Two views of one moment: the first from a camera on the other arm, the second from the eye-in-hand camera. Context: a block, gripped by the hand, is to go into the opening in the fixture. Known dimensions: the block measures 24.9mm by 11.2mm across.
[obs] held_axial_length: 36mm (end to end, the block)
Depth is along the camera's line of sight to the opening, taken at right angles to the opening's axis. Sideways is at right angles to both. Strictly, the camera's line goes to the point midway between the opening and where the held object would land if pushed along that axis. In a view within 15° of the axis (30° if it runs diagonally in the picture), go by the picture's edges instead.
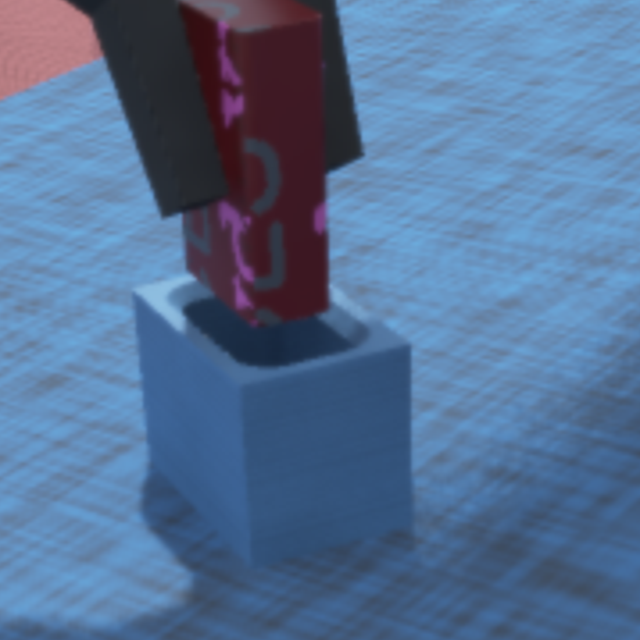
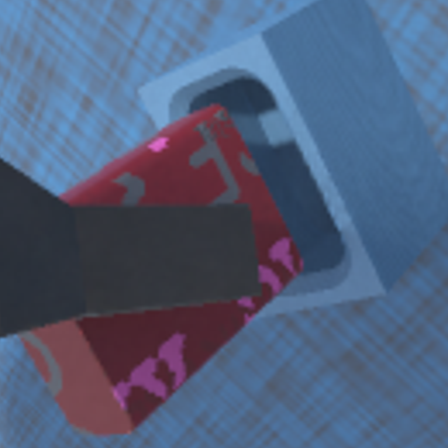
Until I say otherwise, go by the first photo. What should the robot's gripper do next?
It's lined up and straight, so push it straight in.
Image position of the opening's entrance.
(265, 314)
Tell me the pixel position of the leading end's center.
(256, 288)
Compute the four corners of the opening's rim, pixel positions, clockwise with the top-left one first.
(171, 291), (272, 268), (365, 339), (257, 366)
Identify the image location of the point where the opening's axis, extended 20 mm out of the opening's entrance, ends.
(257, 164)
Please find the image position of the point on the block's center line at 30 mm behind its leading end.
(243, 53)
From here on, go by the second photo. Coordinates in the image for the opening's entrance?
(257, 187)
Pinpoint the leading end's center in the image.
(236, 196)
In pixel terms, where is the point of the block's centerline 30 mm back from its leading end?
(88, 313)
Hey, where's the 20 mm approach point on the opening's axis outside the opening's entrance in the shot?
(168, 259)
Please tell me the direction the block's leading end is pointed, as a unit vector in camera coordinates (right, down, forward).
[0.59, -0.42, 0.69]
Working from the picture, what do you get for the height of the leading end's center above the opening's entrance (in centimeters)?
0.36 cm
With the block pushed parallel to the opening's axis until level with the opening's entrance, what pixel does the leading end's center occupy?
(251, 185)
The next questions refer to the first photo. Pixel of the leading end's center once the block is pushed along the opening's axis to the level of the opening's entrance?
(257, 314)
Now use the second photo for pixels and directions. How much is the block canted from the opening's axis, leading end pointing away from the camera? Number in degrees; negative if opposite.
0.1
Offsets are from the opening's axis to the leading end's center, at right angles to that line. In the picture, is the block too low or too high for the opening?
It's too high in the picture.
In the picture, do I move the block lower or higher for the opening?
Move it lower in the picture.
